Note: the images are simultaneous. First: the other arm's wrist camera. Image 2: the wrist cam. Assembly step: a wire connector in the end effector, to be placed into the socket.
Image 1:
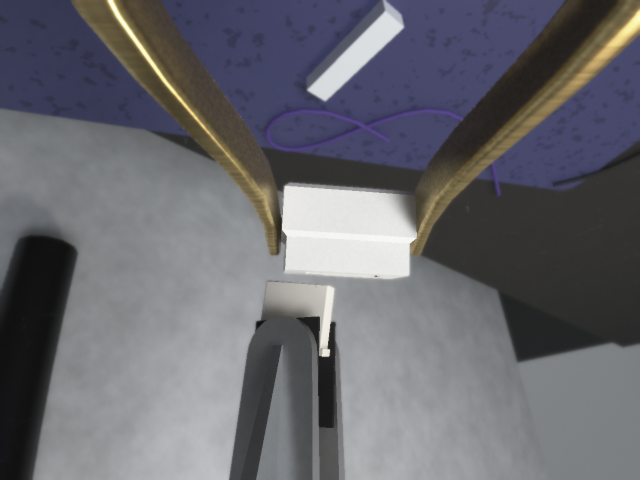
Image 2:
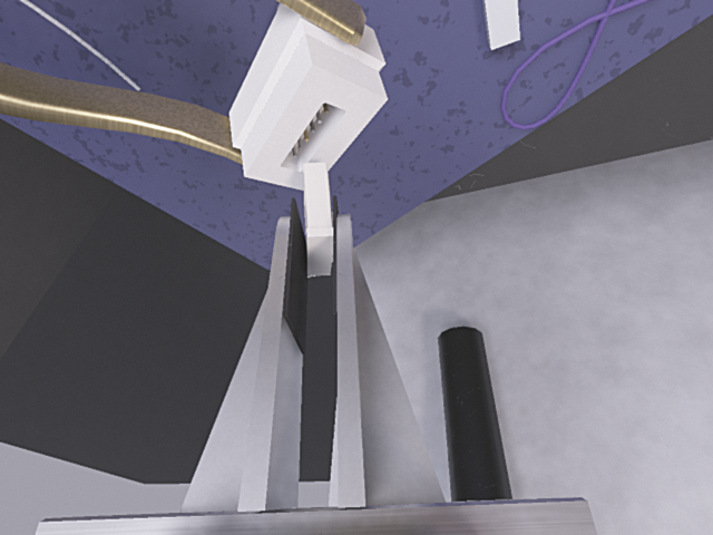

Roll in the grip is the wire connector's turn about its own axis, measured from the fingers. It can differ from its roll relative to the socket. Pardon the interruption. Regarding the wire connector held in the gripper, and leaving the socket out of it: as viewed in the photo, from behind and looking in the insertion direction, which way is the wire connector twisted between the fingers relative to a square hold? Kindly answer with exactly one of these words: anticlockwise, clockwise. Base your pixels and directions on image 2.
clockwise
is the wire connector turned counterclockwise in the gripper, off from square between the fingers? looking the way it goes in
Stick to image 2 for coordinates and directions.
no
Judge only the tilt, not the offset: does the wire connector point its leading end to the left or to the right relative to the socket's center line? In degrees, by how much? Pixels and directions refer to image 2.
6° right
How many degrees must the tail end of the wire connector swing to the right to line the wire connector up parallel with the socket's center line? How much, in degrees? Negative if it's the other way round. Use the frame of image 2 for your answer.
6
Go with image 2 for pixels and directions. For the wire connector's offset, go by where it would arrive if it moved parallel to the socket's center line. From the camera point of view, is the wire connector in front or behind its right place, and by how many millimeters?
Behind, 14 mm
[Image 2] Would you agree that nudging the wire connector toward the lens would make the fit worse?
No
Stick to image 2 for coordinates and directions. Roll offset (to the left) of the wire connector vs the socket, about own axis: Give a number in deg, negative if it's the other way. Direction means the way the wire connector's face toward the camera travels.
29
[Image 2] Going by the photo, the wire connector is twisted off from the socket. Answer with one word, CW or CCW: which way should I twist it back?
CW
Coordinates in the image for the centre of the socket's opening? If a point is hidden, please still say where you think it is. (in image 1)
(342, 274)
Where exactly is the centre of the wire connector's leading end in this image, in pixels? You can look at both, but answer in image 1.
(300, 283)
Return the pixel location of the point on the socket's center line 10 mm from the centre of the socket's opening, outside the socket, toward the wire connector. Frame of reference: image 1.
(341, 309)
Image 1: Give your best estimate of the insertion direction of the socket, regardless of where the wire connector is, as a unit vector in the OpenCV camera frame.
[0.04, -0.99, 0.15]
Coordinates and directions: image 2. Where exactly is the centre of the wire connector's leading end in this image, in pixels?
(314, 187)
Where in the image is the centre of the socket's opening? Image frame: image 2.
(311, 140)
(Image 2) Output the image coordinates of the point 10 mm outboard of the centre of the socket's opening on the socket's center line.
(318, 174)
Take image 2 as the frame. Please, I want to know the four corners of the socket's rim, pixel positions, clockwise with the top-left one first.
(323, 101), (347, 111), (300, 172), (279, 166)
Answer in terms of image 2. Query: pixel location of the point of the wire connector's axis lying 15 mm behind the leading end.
(318, 238)
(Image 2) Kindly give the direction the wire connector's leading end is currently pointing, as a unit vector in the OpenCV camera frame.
[-0.11, -0.92, 0.38]
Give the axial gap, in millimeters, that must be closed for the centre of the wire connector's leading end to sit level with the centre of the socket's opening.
3 mm
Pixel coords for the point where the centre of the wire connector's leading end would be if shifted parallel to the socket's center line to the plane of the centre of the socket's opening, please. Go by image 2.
(312, 178)
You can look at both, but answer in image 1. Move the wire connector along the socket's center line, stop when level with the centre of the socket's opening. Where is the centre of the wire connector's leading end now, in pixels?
(300, 274)
